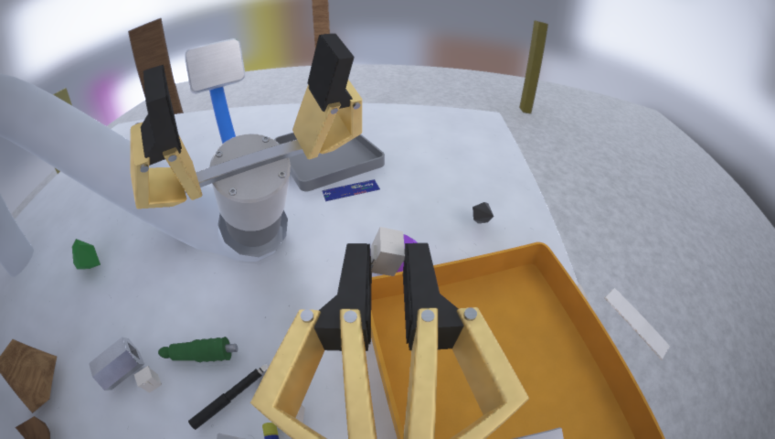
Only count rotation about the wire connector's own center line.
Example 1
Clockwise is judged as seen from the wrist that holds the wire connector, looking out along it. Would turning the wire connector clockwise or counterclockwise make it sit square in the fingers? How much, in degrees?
19 deg counterclockwise
